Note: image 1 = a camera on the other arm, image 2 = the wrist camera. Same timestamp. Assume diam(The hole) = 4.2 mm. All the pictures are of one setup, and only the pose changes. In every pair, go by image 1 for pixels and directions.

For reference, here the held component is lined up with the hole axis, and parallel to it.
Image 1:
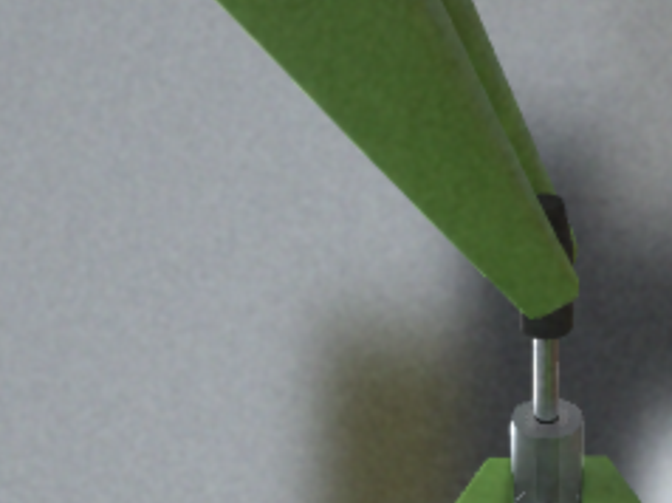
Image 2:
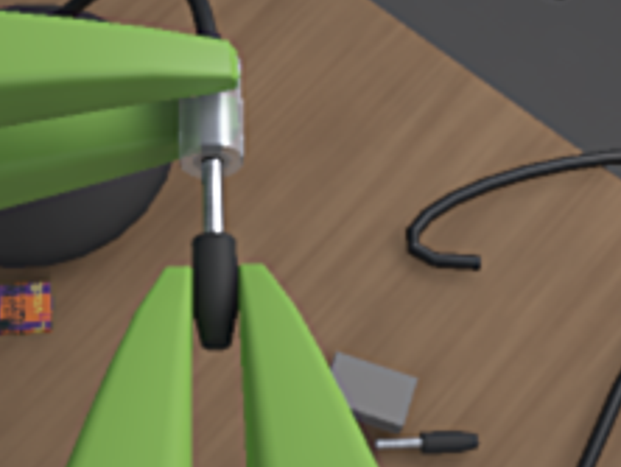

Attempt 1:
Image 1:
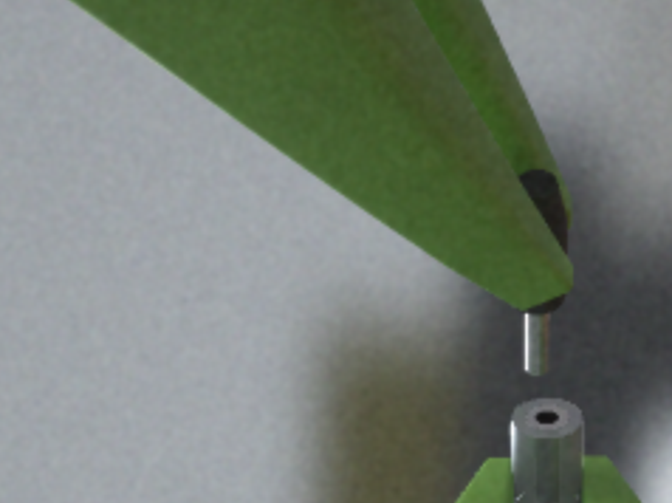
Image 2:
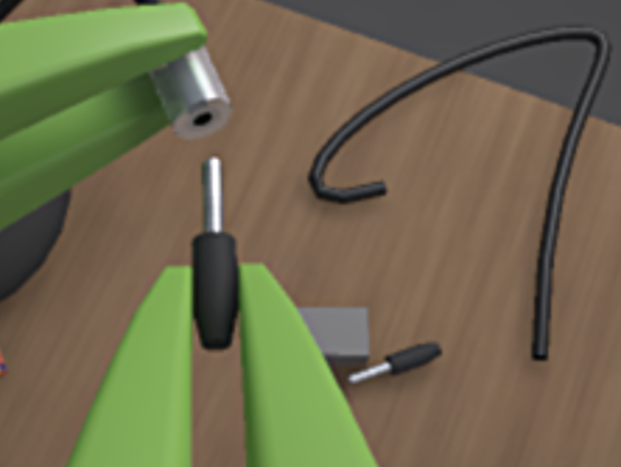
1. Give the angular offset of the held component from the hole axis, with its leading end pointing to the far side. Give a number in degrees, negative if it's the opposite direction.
+19
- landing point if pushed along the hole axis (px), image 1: x=538, y=425

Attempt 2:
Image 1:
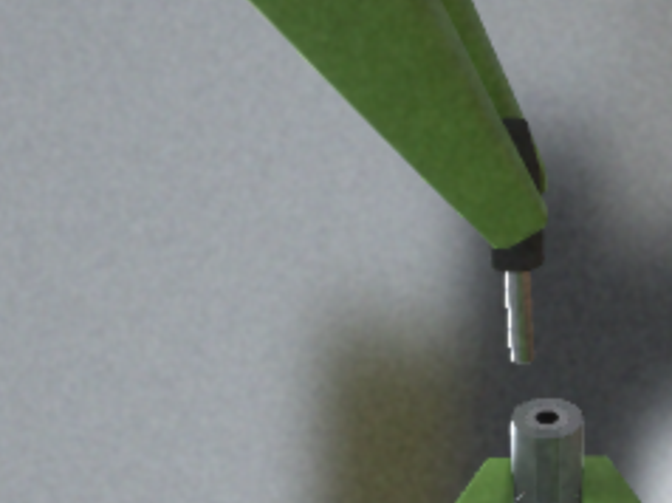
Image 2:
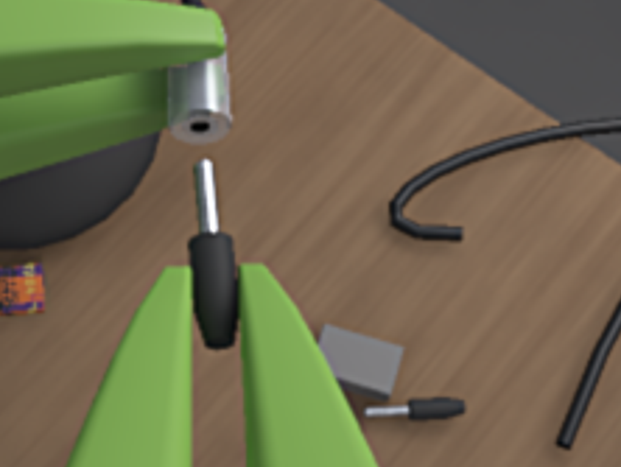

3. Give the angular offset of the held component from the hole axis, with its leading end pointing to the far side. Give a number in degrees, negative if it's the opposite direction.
-2
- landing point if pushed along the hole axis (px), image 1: x=524, y=417
